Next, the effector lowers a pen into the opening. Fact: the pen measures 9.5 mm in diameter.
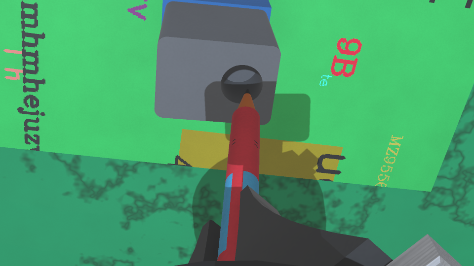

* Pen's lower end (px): (247, 89)
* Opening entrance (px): (241, 84)
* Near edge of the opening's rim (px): (238, 65)
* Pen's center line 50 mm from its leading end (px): (243, 169)
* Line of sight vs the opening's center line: 24 degrees
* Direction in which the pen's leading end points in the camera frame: [0.04, -0.53, 0.85]
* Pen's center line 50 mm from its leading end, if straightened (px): (260, 160)
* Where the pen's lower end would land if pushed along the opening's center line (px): (246, 81)
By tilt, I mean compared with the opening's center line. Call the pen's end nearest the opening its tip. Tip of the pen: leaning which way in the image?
Right
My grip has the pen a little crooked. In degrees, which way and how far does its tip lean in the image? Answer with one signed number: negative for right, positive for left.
-6°
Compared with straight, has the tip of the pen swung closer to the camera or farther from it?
closer
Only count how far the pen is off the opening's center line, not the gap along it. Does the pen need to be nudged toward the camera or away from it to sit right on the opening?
Away from it
